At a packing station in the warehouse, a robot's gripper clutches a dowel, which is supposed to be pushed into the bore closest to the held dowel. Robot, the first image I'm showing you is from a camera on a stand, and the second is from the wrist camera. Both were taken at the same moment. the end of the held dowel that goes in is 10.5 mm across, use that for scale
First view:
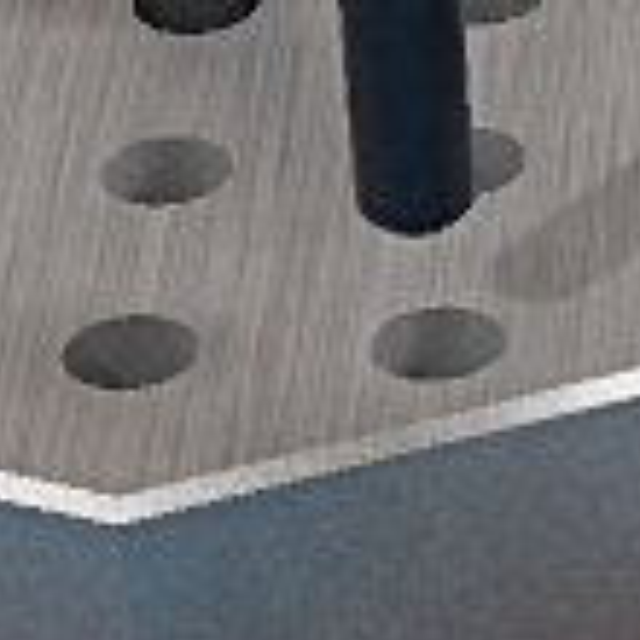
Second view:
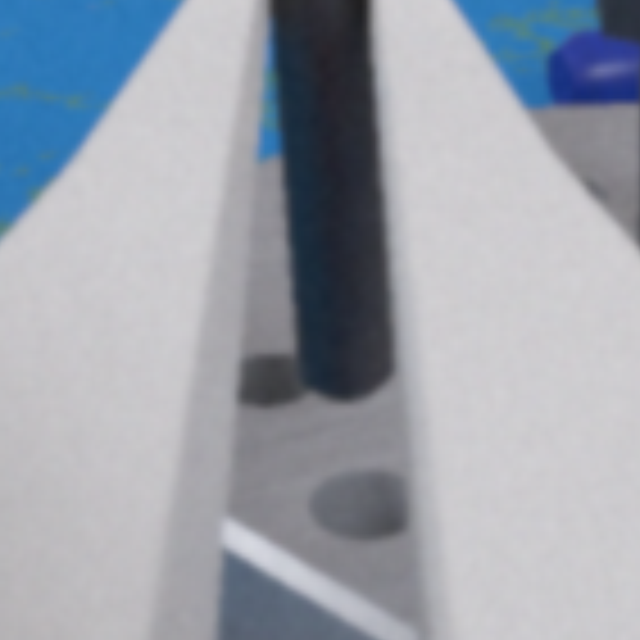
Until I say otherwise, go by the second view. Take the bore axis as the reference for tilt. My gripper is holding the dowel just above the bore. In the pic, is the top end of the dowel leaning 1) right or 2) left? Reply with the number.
2

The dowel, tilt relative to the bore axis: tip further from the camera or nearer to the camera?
Further

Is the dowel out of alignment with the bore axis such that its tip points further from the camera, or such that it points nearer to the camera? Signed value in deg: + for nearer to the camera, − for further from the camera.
-3

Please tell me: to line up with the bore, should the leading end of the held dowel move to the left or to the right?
Right

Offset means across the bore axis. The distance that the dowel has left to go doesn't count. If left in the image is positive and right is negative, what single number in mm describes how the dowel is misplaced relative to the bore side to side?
+1.7 mm
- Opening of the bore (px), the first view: [437, 343]
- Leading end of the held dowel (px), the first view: [416, 215]
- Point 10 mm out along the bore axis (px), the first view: [428, 244]
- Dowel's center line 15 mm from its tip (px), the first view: [405, 66]
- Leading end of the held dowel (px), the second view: [347, 384]
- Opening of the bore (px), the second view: [365, 503]
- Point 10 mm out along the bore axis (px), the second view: [364, 417]
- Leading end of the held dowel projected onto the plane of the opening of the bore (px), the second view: [350, 504]
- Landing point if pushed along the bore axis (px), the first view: [429, 353]

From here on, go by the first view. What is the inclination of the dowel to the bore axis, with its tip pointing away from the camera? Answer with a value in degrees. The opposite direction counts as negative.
4

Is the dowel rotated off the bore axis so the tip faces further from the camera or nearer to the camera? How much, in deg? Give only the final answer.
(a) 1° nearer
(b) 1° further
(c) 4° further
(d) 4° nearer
c
